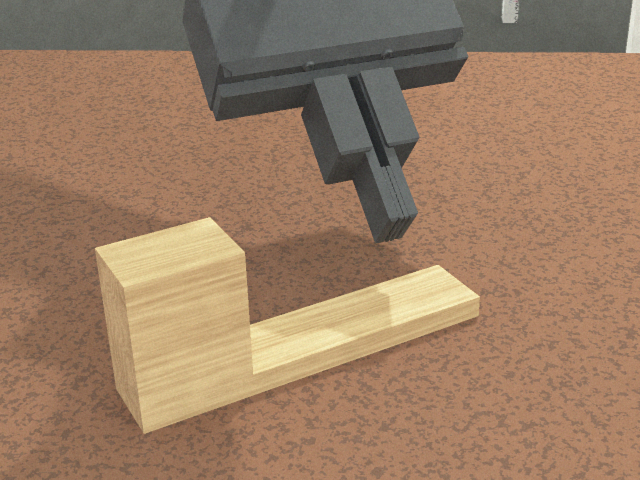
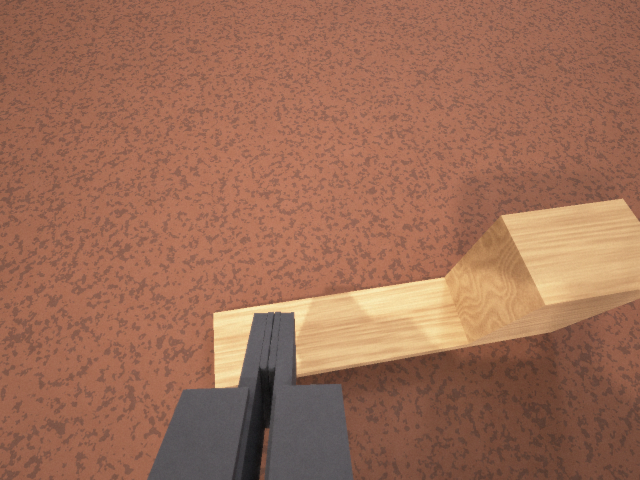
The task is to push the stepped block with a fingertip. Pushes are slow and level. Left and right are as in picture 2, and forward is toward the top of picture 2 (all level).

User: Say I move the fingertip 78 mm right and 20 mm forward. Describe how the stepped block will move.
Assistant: It slides along with almost no turn.
